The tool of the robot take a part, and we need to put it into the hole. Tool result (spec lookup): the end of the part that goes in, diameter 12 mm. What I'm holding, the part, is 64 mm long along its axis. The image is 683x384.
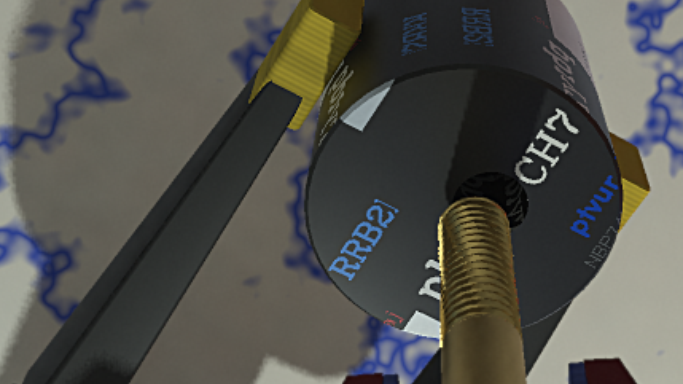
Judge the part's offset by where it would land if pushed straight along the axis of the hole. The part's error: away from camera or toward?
Away from the camera.

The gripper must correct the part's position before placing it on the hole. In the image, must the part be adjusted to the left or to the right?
To the right

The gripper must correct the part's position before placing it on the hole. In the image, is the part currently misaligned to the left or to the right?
To the left
